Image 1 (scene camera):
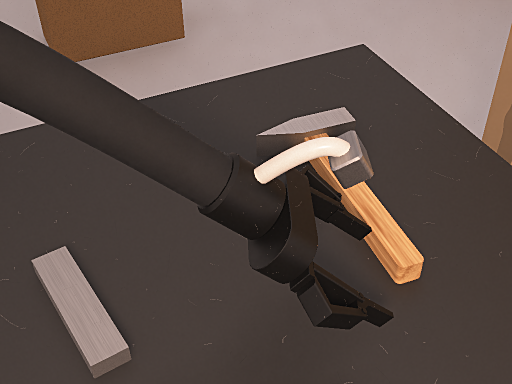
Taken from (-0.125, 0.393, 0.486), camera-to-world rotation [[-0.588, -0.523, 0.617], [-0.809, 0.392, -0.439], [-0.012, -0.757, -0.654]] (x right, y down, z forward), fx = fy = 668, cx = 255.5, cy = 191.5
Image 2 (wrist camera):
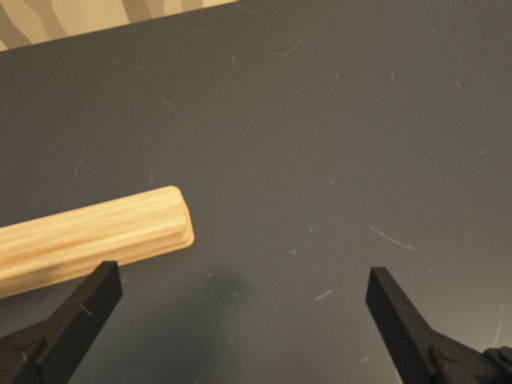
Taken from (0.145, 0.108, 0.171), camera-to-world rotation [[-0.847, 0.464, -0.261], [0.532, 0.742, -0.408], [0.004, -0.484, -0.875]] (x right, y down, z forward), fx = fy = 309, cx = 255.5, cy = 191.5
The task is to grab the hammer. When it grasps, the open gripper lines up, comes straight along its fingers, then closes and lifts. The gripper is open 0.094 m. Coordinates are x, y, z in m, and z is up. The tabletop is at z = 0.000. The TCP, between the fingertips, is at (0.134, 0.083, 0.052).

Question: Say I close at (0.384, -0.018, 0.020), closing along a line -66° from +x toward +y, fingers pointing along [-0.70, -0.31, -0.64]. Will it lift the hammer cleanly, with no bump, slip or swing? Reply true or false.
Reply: false
